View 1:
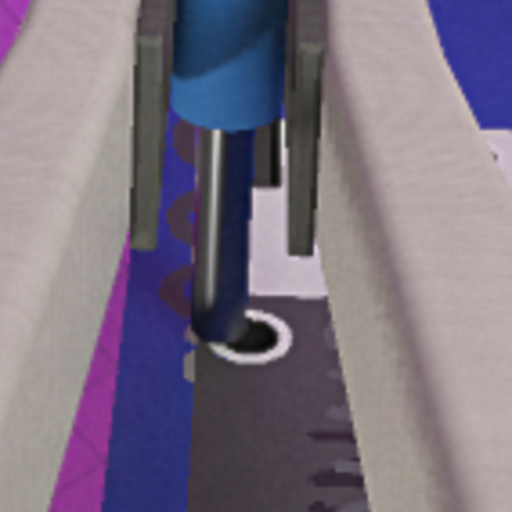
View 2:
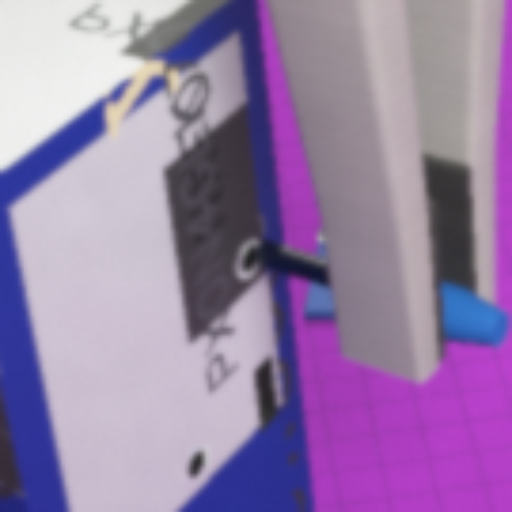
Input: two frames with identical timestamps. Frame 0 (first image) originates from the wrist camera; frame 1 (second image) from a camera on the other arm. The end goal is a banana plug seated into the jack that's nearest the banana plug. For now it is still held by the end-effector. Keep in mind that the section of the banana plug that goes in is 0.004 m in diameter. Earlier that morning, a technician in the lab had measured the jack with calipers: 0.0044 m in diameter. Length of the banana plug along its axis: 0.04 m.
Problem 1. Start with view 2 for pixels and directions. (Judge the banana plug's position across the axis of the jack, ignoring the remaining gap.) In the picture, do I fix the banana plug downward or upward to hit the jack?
Fix it downward in the picture.
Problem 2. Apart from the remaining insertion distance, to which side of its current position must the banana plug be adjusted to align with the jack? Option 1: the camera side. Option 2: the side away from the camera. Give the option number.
1
